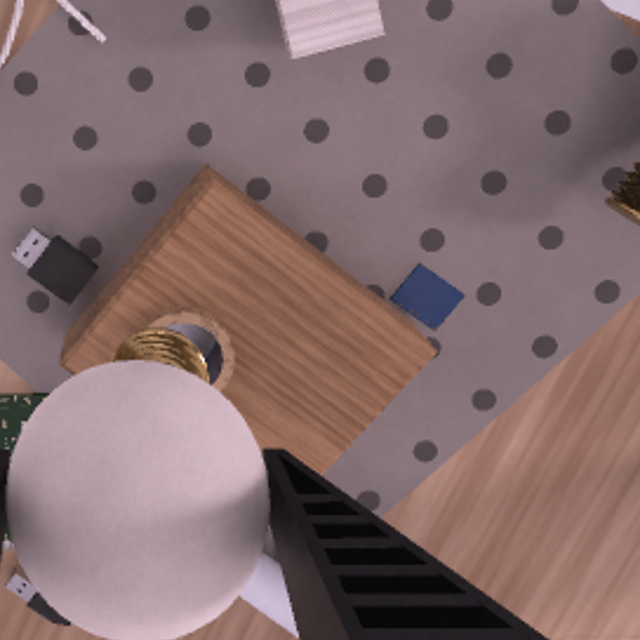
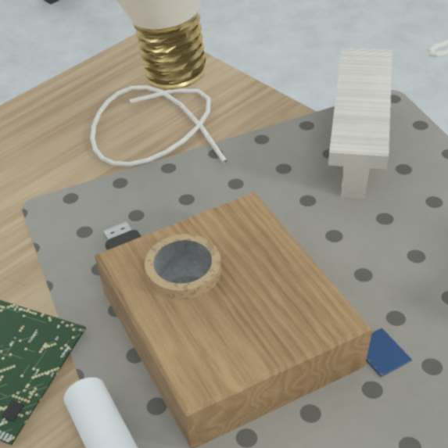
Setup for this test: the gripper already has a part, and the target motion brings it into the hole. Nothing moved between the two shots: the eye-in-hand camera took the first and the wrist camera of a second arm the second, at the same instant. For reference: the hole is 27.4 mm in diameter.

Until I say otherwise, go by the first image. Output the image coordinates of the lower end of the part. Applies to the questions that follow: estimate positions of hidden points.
[159, 372]
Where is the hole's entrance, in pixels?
[184, 359]
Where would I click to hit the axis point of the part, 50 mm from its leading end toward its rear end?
[140, 475]
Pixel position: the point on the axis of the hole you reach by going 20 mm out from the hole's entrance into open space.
[187, 384]
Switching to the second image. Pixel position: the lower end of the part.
[176, 73]
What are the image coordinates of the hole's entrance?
[182, 261]
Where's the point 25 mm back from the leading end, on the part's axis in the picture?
[165, 14]
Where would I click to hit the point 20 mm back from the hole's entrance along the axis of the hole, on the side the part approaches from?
[178, 230]
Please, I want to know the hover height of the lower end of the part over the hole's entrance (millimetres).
78.0 mm
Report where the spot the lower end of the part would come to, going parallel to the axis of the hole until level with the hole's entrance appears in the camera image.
[190, 214]
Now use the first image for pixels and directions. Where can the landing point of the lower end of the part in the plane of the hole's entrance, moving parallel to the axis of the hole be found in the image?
[155, 279]
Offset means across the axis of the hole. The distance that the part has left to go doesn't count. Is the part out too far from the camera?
No
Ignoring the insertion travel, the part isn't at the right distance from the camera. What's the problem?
It's too close to the camera.
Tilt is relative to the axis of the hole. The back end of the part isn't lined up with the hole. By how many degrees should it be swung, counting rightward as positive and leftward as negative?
+5°
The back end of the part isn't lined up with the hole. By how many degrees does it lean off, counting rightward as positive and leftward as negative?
-5°
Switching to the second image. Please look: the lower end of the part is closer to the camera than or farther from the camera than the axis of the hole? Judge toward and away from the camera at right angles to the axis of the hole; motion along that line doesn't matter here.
farther
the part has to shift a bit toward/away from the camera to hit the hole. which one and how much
toward, 30.7 mm
